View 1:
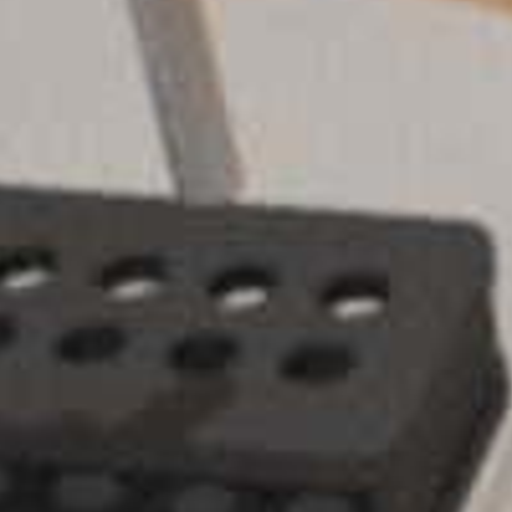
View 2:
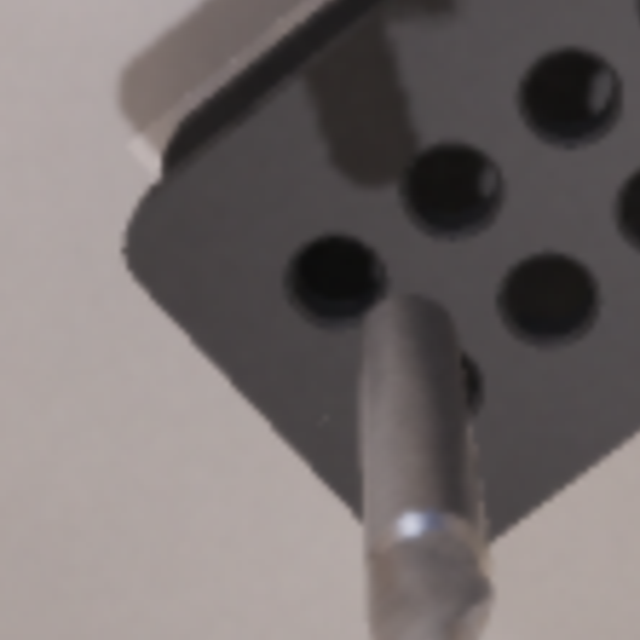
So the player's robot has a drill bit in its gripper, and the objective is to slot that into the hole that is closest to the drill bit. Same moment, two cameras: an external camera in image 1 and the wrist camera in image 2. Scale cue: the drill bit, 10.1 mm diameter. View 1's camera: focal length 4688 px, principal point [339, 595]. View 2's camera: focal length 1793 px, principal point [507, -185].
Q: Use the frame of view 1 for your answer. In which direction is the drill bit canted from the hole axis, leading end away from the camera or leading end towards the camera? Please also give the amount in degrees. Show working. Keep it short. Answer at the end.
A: If it were straight, the drill bit would be seen about 57° from end-on
It's seen about 61° from end-on
Its tail end leans 61 - 57 = 4° away from the camera, so its leading end points towards the camera
Answer: towards, 4°
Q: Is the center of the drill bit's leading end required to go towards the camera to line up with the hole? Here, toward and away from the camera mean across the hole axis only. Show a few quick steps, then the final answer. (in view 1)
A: View 1: leading end at [211, 193], hole at [203, 350]
View 2: leading end at [407, 336], hole at [451, 191]
Let g be the gap along the axis, d the offset away from view 1's camera, and s the offset to the right in view 1
s ≈ 5.1 mm
In view 1 it looks 22.2 mm out along the axis: 0.82 g + 0.58 d = 22.2
In view 2 it looks -3.5 mm across the axis (right is positive): 0.93 d - 0.38 s = -3.5
Solving: g = 28.3 mm, d = -1.7 mm
Answer: no
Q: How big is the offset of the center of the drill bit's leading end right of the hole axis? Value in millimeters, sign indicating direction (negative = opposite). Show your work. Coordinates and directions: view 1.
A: Leading end at [211, 193], hole at [203, 350]
Gap along the axis ≈ 28.4 mm
Pushed straight in, it lands at [238, 350]
Its miss has a component of 34.5 px right
Scale that way ≈ 6.72 px/mm
Offset = 34.5 / 6.72 = 5.1 mm
Answer: 5.1
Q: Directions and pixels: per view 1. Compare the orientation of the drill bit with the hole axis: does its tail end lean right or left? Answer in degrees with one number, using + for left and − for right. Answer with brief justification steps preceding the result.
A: Leading end at [211, 193]
30 mm back along its center line: [167, 12]
If it were straight, that would be at [182, 17]
The difference has a component of 14.2 px left
At about 7.08 px/mm, that's 14.2 / 7.08 = 2.0 mm
Its tail end leans asin(2.0 / 30) = 4° that way, so its leading end points right
Answer: 4
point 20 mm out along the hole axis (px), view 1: [184, 240]
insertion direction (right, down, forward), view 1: [0.12, 0.77, 0.62]
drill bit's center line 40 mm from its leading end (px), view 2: [427, 559]
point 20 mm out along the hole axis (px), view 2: [446, 265]
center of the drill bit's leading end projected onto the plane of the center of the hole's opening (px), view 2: [419, 222]
